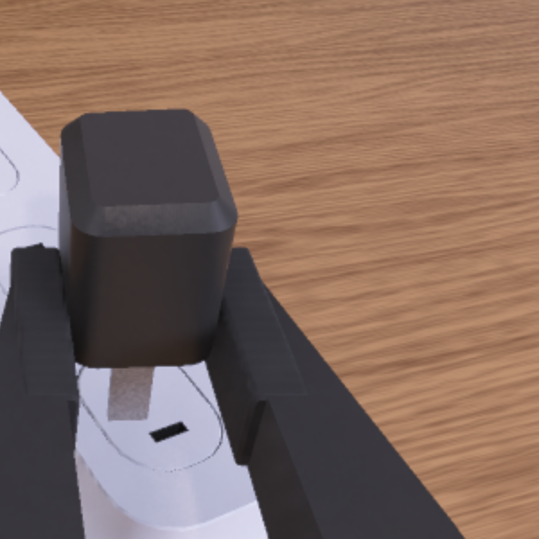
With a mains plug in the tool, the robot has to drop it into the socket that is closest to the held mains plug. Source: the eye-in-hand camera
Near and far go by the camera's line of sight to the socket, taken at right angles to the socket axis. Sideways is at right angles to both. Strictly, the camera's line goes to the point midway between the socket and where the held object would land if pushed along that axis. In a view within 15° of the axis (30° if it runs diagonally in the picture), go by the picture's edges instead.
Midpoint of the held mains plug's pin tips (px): (122, 387)
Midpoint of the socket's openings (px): (148, 405)
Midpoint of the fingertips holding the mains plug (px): (125, 280)
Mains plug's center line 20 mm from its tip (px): (130, 302)
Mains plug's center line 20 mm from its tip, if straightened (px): (149, 301)
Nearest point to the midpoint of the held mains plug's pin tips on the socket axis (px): (162, 366)
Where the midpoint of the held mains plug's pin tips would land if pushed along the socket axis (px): (109, 426)

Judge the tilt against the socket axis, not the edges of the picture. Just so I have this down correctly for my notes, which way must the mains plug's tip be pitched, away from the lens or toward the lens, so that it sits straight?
Toward

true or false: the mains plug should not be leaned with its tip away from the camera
true

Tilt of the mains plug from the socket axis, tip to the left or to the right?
Right

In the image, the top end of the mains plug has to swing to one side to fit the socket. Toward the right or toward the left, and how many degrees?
Toward the right, 7.4°

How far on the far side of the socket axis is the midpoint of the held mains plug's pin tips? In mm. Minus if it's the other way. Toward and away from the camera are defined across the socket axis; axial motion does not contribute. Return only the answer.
-7.7

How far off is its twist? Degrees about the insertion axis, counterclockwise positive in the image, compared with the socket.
-26.0

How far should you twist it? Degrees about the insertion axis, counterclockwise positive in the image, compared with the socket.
+26.0

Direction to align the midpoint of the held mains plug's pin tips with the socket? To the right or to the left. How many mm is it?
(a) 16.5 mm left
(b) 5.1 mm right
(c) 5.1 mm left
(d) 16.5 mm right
b

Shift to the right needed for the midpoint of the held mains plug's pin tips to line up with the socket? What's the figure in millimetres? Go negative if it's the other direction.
5.1
